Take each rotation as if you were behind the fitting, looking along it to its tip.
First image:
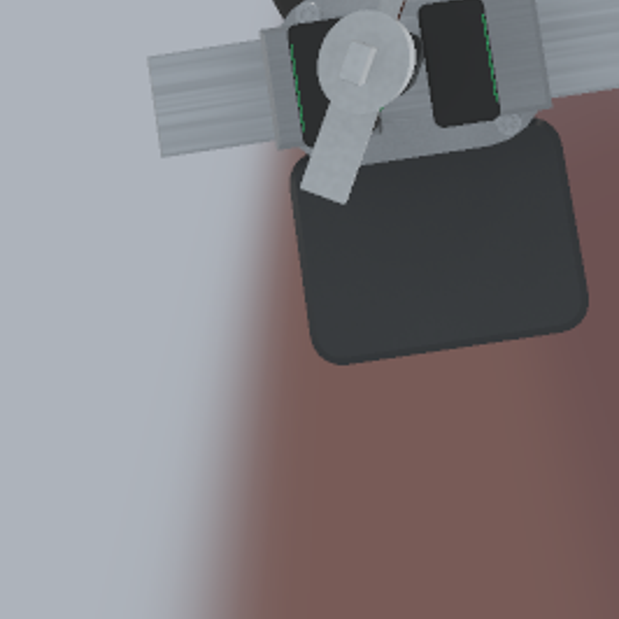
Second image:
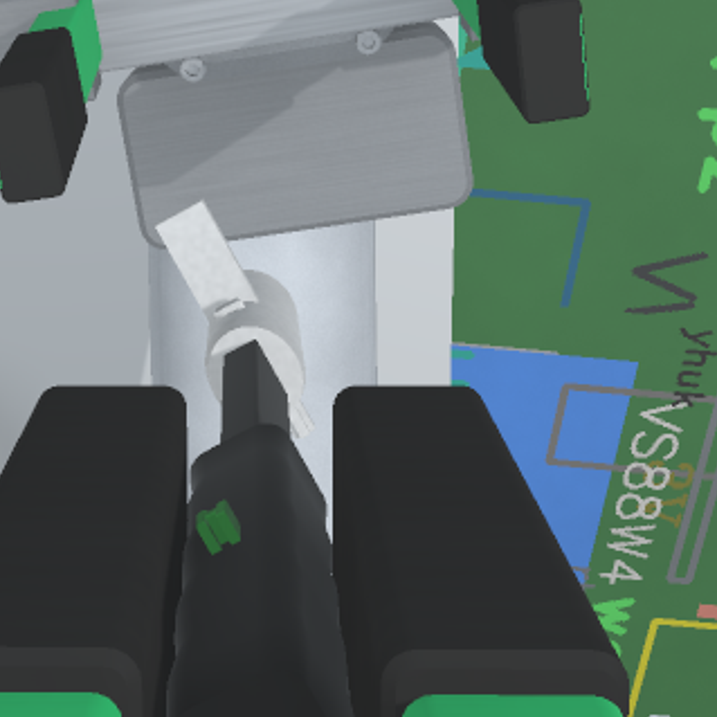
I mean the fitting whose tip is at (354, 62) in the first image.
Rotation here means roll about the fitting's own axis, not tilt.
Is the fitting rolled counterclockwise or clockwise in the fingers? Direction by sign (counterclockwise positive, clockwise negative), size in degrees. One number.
28.5
